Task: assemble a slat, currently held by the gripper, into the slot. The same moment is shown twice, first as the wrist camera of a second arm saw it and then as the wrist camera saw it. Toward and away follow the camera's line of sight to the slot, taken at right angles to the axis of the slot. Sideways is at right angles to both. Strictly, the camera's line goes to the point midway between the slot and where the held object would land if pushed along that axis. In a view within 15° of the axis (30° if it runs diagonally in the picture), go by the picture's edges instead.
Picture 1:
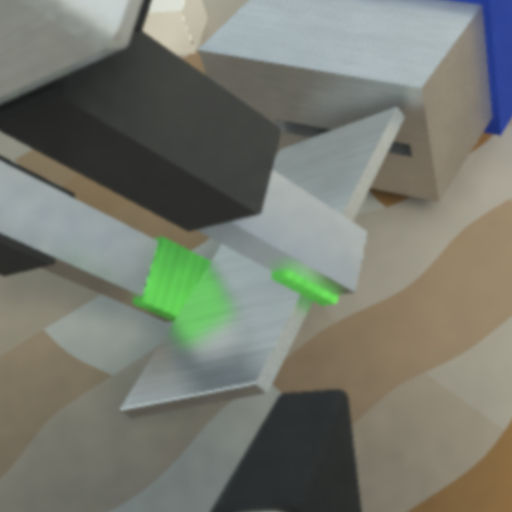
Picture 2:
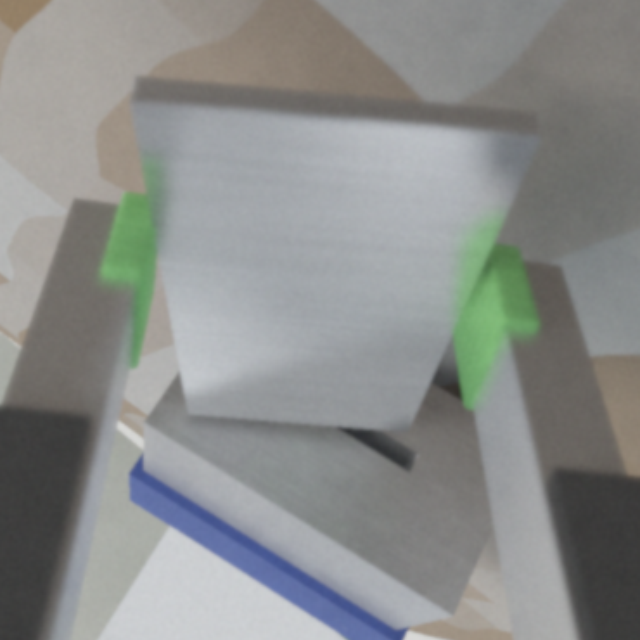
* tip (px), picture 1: (340, 133)
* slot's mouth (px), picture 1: (342, 137)
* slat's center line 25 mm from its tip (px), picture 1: (307, 192)
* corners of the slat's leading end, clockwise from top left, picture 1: (280, 148), (397, 106), (404, 116), (288, 158)
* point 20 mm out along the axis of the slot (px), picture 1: (308, 181)
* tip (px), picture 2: (298, 414)
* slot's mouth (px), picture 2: (321, 406)
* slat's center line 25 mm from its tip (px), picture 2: (305, 364)
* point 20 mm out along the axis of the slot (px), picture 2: (340, 375)
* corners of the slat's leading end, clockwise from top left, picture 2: (190, 396), (407, 414), (407, 432), (188, 414)
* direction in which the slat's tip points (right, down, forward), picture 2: [-0.06, 0.51, 0.86]
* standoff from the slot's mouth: 4.7 mm
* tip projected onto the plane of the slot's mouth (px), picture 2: (295, 421)
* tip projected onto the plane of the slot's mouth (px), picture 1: (348, 123)
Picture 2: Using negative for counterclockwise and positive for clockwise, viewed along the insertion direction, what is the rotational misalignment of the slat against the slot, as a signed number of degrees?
-26°
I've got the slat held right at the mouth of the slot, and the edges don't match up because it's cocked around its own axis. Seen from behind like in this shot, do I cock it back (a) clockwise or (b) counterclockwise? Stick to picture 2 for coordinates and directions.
a
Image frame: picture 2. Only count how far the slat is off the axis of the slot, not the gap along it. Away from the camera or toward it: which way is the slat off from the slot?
toward
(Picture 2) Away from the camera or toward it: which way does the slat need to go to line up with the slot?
away
